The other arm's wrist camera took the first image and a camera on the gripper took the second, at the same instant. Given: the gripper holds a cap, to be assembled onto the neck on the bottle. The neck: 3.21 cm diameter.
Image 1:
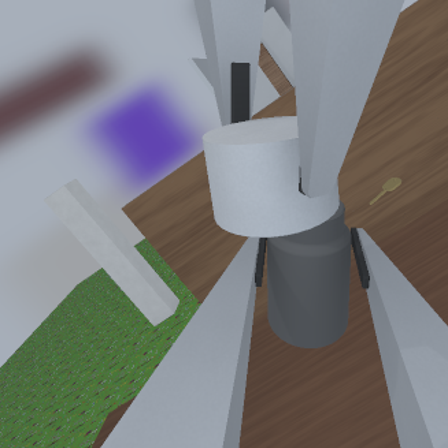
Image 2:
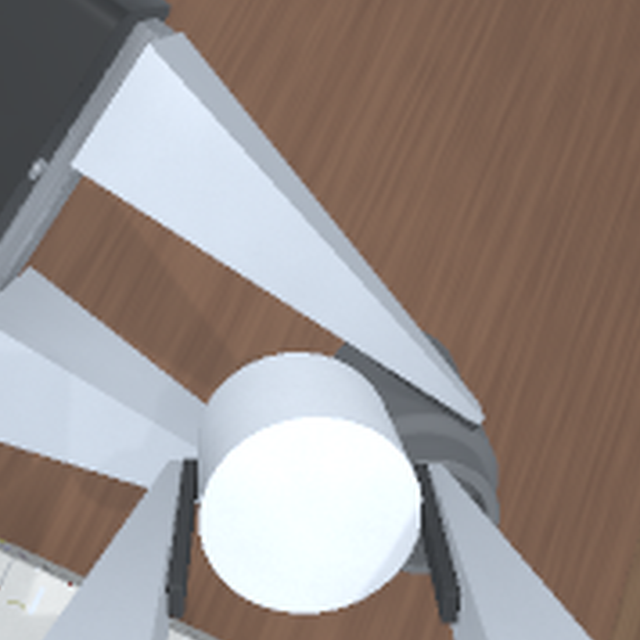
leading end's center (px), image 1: (277, 205)
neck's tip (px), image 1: (309, 203)
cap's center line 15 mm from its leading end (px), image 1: (271, 157)
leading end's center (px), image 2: (293, 440)
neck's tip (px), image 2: (430, 520)
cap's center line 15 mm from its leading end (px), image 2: (304, 486)
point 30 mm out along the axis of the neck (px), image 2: (460, 626)
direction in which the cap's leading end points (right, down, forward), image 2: [-0.06, -0.25, 0.97]
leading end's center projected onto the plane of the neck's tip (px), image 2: (288, 379)
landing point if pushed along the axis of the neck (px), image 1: (277, 271)
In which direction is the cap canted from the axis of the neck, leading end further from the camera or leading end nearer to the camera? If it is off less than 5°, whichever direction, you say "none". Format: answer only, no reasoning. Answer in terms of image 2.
none
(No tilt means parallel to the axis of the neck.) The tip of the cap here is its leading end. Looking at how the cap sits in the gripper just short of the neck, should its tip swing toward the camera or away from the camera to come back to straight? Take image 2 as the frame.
Its tip should swing 3° toward the camera.
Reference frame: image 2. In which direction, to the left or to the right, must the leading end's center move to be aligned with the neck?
right
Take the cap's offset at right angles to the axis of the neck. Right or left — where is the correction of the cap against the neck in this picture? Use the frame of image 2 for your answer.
Right
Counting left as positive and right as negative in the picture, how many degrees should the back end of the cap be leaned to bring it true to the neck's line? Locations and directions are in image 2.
5°
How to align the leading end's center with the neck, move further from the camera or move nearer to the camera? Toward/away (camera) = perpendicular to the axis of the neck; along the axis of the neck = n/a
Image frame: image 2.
further
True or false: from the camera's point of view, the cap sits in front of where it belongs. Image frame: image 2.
True
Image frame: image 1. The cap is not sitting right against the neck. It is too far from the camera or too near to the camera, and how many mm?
Too near to the camera, by 48 mm.
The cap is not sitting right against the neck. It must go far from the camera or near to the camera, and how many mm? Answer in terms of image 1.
Far from the camera, by 48 mm.
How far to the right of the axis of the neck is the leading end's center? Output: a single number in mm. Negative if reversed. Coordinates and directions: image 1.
-12
